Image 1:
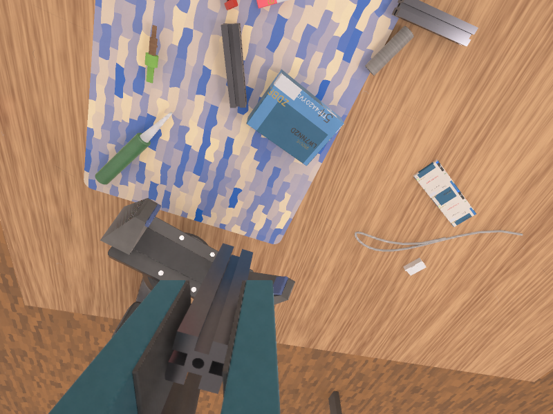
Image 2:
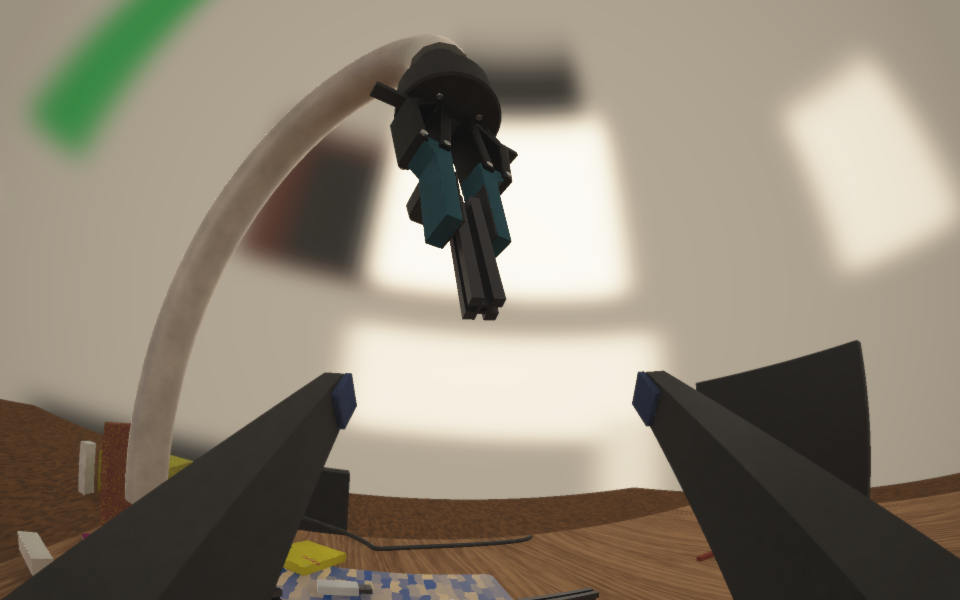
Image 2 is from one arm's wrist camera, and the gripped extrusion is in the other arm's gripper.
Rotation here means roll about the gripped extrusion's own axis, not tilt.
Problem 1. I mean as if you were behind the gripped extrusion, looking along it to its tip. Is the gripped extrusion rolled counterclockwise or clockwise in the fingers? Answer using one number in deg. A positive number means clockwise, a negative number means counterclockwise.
18
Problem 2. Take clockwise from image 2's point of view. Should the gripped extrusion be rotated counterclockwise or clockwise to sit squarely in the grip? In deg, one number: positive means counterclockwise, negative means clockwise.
-18
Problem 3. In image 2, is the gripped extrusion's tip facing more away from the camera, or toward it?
Toward
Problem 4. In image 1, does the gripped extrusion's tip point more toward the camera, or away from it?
Away
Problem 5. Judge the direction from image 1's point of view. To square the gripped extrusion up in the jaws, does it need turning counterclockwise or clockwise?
Counterclockwise
